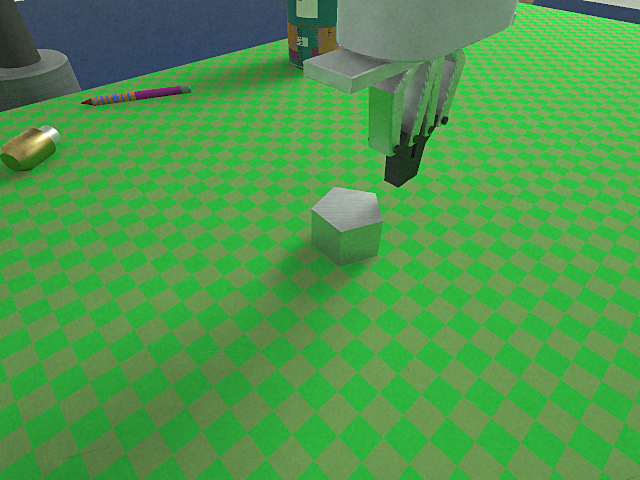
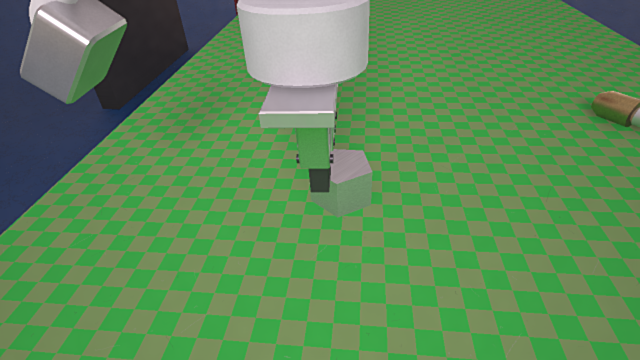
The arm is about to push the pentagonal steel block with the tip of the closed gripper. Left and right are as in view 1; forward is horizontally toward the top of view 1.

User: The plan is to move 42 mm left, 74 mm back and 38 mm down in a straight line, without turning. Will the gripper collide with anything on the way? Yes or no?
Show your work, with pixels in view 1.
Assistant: Path of the gripper's tip: [400, 177] to [329, 323]
Height above the table: 37 mm to -1 mm
After 25 mm, a finger hits the pentagonal steel block at [377, 208].
Answer: Yes
